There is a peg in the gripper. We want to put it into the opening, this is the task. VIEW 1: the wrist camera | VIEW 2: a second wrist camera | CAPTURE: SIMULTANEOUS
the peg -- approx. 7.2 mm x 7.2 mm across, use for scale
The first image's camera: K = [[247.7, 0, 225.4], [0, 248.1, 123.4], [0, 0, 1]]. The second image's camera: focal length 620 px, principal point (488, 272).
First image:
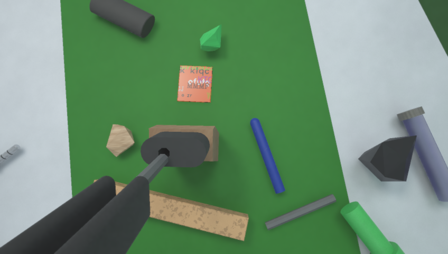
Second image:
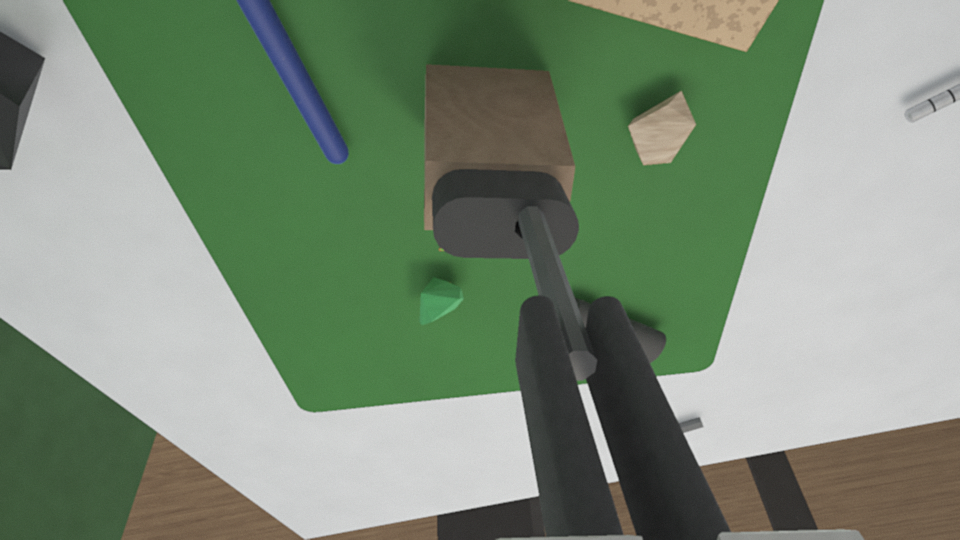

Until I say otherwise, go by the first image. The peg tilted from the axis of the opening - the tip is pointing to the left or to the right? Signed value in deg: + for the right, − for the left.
-1.1
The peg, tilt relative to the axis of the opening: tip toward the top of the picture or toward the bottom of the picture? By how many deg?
Up, 0.8°
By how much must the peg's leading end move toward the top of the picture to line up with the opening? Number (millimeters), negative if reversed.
3.8
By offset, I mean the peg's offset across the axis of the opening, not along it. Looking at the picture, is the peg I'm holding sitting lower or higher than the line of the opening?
lower
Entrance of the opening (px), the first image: (163, 153)
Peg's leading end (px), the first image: (162, 159)
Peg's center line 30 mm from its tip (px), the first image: (147, 175)
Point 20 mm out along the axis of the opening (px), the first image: (154, 161)
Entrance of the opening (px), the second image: (527, 227)
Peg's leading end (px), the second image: (531, 217)
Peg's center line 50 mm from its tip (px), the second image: (560, 308)
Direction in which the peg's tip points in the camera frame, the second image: [-0.07, -0.49, 0.87]
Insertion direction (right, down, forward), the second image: [-0.09, -0.50, 0.86]
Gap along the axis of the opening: 1.2 mm
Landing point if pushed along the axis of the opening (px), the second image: (530, 215)
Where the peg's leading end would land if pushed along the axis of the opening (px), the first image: (163, 158)
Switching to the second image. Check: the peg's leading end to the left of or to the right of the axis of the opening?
Right
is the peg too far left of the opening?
no
